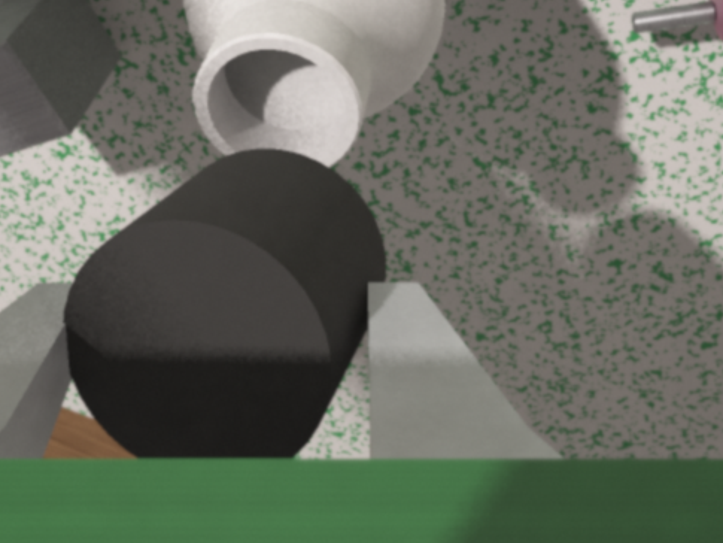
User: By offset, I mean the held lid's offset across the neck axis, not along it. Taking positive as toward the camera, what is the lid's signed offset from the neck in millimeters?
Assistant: -5.4 mm
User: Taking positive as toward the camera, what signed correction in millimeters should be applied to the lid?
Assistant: +5.4 mm
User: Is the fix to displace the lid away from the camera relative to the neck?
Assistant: No
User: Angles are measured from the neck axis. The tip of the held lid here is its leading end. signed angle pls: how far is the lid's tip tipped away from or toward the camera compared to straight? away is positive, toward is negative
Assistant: +17°
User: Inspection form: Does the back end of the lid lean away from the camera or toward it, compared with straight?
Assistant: The back end leans 17° toward the camera.
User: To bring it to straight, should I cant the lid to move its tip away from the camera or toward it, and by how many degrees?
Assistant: Tip toward the camera, 17°
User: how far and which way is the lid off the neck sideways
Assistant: 5.2 mm right
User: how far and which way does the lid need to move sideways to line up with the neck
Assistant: 5.2 mm left
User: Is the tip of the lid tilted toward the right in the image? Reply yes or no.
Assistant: yes
